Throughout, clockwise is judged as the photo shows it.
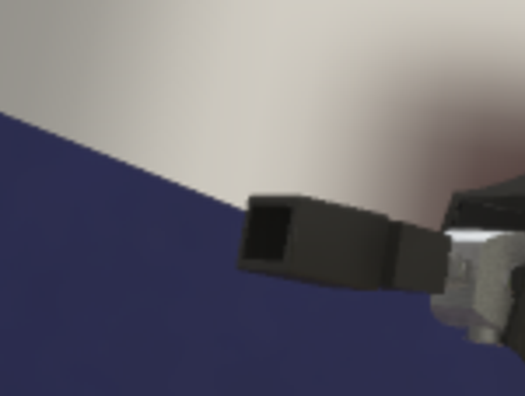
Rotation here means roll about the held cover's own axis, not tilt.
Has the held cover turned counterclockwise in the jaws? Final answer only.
yes
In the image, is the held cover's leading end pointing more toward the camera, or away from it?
toward
